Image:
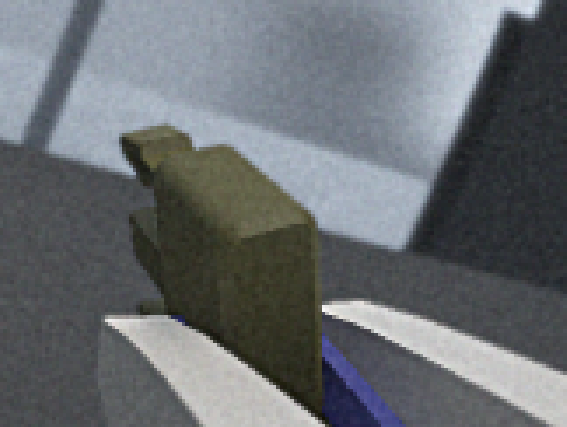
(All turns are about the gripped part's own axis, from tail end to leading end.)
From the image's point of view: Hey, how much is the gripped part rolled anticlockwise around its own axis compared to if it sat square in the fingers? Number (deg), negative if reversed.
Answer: +11
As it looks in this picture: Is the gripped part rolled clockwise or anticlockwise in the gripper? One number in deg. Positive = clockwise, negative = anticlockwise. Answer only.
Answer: -11
